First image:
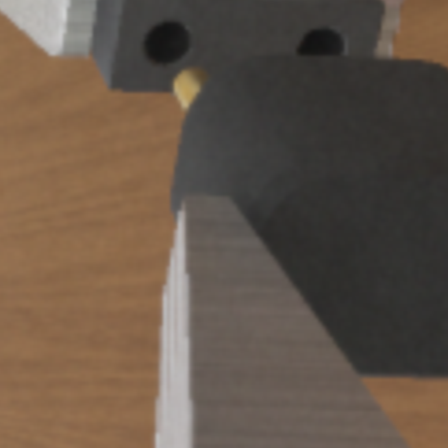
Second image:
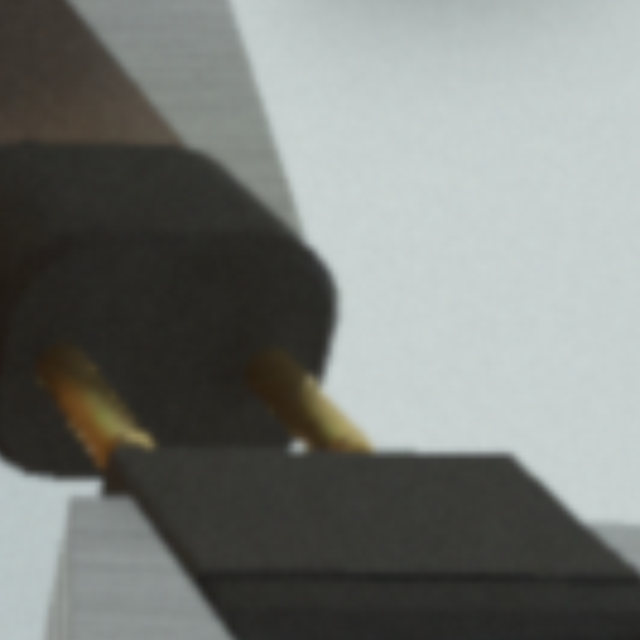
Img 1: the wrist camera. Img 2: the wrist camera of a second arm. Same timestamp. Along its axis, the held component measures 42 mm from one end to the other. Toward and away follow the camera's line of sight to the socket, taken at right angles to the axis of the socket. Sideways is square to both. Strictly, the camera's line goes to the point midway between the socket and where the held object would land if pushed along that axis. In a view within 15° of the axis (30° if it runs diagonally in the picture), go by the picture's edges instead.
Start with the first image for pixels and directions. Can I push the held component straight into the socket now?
Yes. It's lined up and straight, so guide it straight in.
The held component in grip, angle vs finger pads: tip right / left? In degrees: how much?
0 degrees
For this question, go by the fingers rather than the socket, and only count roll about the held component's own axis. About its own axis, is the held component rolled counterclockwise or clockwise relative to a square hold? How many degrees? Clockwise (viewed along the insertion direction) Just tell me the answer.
Counterclockwise, 1 degree
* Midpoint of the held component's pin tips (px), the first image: (271, 85)
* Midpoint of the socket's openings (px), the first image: (246, 47)
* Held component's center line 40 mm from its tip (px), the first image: (397, 268)
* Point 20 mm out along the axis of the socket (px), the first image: (296, 121)
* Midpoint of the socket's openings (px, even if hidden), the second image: (295, 524)
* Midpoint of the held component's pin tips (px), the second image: (240, 459)
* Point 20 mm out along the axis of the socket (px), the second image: (198, 405)
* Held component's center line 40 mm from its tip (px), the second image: (77, 262)
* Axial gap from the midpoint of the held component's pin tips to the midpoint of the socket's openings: 0.0106 m
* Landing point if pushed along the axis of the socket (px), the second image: (294, 525)
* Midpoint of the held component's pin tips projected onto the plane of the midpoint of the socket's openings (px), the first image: (246, 48)
